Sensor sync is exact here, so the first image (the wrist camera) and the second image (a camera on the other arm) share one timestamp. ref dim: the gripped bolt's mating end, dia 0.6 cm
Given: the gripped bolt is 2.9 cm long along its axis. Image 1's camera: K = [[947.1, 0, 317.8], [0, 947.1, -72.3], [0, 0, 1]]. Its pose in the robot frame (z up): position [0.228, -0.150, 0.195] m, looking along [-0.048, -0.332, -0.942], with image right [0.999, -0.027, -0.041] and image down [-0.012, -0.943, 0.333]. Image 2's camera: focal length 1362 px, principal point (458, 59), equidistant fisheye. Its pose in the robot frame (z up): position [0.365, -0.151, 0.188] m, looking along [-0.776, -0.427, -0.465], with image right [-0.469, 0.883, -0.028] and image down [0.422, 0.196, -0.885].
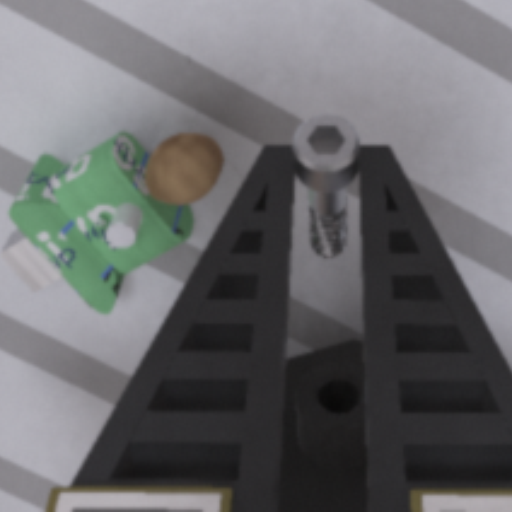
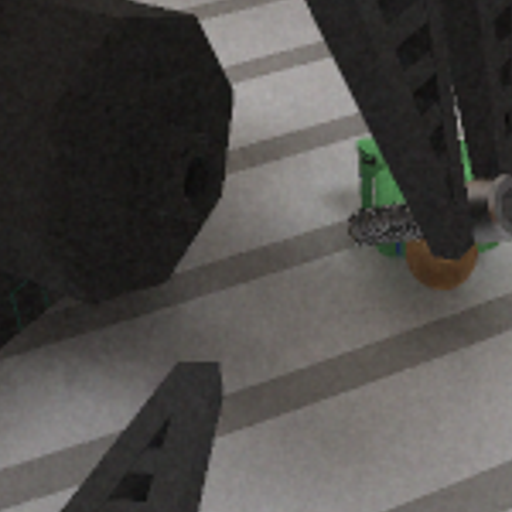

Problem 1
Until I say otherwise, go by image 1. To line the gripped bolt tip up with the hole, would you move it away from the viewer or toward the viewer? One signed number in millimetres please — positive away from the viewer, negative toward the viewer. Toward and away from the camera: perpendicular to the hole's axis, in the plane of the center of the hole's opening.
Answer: -1.0
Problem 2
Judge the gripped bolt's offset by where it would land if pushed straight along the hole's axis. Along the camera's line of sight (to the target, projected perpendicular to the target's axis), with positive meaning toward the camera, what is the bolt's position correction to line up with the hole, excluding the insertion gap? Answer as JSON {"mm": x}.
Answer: {"mm": 1.0}
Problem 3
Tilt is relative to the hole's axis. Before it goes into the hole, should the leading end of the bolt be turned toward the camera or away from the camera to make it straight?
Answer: toward
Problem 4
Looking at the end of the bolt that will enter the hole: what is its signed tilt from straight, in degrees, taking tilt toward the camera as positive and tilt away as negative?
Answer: -25°
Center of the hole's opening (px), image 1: (338, 392)
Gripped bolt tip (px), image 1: (328, 241)
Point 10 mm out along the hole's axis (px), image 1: (337, 345)
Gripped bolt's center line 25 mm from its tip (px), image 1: (326, 155)
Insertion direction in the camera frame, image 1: [0.03, 0.94, 0.33]
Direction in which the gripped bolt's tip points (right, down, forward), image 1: [0.02, 0.72, 0.70]
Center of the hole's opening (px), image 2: (200, 179)
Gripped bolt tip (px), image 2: (360, 228)
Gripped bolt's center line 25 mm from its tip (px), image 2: (490, 209)
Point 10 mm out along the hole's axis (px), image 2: (250, 194)
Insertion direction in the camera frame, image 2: [-0.88, -0.20, 0.43]
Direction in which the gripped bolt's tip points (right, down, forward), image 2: [-0.78, 0.18, 0.60]
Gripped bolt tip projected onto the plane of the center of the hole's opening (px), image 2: (205, 181)
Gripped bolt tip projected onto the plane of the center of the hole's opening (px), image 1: (332, 387)
